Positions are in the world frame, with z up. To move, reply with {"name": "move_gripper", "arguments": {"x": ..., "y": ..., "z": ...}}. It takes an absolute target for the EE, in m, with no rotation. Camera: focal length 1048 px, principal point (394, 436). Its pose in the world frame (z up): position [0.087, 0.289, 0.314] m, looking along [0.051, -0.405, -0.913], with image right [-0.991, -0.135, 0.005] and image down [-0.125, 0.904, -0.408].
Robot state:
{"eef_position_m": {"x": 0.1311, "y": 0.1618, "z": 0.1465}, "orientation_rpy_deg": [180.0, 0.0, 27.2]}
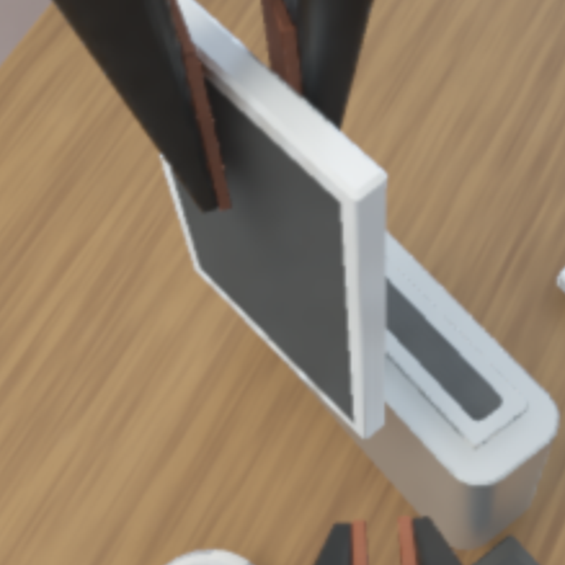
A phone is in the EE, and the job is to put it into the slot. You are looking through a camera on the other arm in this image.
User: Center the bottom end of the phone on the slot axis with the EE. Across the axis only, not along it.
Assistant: {"name": "move_gripper", "arguments": {"x": 0.1016, "y": 0.1441, "z": 0.1465}}

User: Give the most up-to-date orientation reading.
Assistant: [180.0, 0.0, 27.2]
